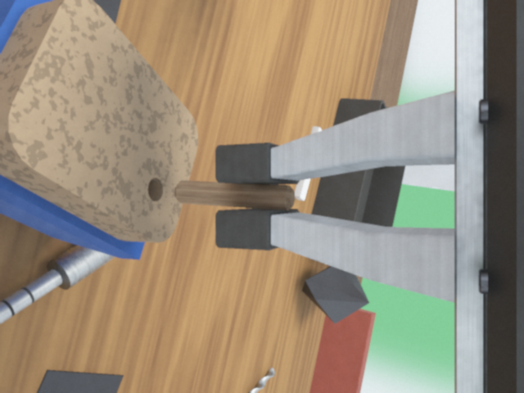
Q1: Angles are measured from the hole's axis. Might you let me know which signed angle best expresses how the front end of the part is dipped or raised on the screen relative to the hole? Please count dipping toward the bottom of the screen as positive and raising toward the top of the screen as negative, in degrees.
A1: -3.1°
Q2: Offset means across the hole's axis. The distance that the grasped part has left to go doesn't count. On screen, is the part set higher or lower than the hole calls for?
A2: lower
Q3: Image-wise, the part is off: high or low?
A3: Low
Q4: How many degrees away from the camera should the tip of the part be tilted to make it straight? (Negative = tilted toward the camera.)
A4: 4.1°
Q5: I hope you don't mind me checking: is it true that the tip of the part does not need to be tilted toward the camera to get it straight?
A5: Yes
